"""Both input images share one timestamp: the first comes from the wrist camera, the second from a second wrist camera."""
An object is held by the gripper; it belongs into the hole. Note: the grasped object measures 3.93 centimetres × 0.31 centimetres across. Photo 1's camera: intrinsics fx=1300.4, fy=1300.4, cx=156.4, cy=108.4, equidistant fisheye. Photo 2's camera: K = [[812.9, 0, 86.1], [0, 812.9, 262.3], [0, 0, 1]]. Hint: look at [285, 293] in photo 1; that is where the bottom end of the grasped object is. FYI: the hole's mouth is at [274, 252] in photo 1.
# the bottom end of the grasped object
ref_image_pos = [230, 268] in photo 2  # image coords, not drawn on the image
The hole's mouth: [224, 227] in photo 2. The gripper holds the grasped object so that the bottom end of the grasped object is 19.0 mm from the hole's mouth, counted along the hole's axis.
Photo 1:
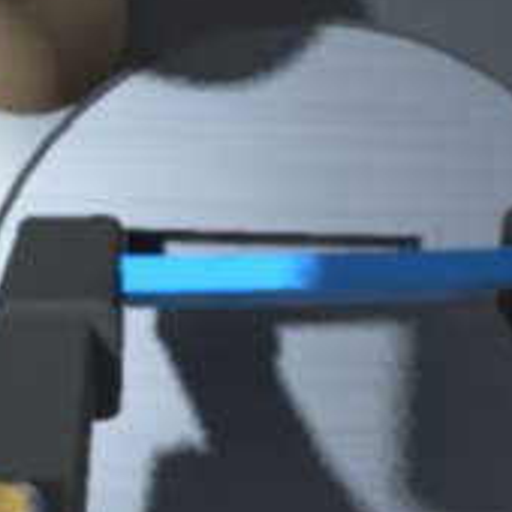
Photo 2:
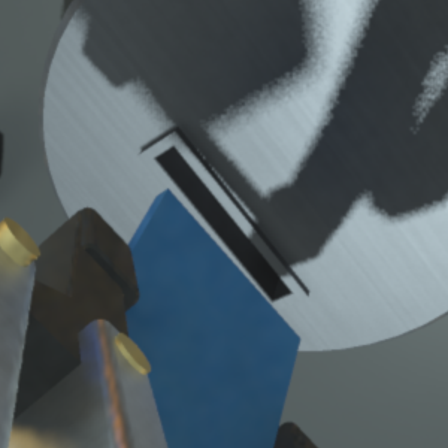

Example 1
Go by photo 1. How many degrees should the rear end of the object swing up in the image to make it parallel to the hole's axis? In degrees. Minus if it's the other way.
0
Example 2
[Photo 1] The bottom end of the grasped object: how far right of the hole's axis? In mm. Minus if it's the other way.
0
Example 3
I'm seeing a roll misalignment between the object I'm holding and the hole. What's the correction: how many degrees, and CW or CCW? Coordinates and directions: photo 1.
3° CW
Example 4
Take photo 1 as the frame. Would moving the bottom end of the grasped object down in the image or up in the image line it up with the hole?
up
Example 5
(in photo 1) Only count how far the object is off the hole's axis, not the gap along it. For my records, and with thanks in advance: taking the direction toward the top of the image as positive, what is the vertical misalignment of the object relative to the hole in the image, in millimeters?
-7 mm
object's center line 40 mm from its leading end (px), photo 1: [334, 274]
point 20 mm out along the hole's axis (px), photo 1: [288, 239]
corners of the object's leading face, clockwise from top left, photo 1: [126, 283], [440, 276], [440, 300], [126, 308]
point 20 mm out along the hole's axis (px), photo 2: [201, 284]
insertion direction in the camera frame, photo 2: [0.35, -0.57, 0.74]
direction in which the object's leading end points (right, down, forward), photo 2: [0.36, -0.56, 0.75]
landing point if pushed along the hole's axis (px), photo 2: [250, 214]
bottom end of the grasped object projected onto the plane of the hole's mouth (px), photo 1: [272, 299]
